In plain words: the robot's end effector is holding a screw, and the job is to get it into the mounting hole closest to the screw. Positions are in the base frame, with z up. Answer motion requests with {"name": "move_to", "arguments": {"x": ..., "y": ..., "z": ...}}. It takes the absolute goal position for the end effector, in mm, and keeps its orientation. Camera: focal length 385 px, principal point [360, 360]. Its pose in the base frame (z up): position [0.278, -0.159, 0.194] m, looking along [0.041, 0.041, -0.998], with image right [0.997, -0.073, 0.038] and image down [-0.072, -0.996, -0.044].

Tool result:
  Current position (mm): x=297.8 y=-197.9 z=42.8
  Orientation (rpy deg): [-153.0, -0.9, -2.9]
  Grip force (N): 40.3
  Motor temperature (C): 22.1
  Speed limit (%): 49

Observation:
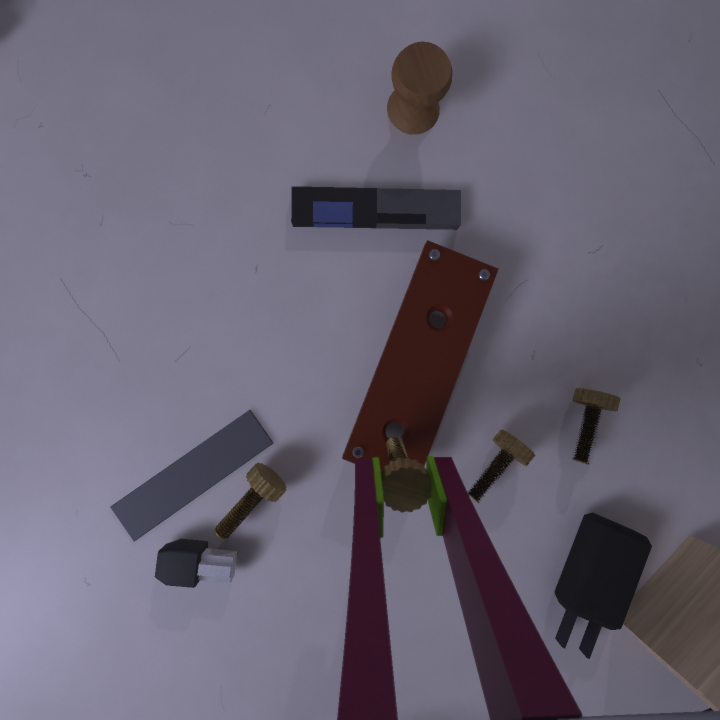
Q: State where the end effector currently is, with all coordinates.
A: x=297.8 y=-197.9 z=42.8
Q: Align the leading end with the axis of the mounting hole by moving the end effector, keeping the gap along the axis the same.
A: {"name": "move_to", "arguments": {"x": 298.7, "y": -193.2, "z": 42.8}}
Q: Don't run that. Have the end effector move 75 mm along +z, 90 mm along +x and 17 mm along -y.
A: {"name": "move_to", "arguments": {"x": 387.8, "y": -214.9, "z": 117.8}}
